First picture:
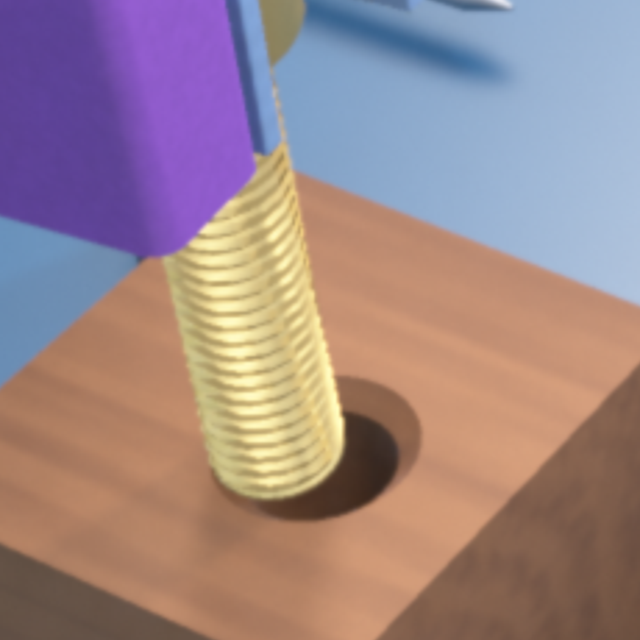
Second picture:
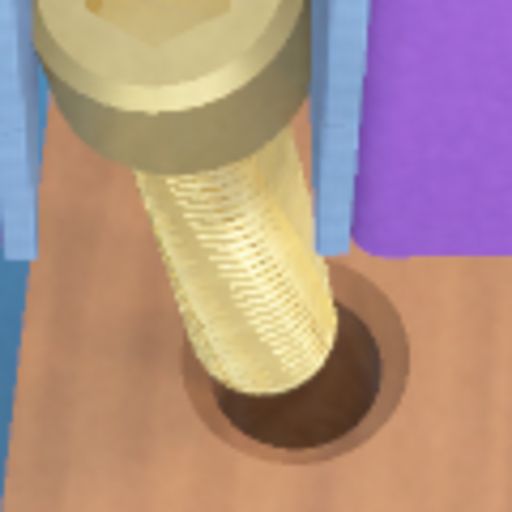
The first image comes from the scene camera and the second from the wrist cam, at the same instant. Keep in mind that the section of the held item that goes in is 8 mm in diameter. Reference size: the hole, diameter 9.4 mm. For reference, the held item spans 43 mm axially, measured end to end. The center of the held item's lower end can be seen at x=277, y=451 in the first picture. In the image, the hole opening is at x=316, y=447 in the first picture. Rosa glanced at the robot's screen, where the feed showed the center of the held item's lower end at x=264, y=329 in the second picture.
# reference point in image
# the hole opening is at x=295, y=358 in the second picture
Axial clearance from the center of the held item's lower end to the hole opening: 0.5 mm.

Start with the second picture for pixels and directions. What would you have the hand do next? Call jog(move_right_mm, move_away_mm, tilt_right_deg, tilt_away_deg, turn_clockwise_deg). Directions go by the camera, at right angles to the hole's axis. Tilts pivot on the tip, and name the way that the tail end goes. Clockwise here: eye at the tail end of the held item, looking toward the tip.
jog(1.6, -1.5, 5, 3, 0)
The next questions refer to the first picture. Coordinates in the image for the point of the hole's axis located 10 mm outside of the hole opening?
x=293, y=322
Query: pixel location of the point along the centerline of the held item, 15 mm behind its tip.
x=241, y=280
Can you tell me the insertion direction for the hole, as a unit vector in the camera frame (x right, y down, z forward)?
[-0.01, 0.79, 0.62]
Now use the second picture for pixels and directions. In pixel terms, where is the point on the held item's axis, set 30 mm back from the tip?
x=197, y=99
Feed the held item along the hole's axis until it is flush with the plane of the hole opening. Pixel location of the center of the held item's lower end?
x=264, y=333
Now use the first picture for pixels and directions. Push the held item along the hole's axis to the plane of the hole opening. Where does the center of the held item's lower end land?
x=279, y=458
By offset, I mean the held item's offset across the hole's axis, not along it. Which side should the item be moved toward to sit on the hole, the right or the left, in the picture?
right
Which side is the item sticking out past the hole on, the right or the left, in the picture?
left
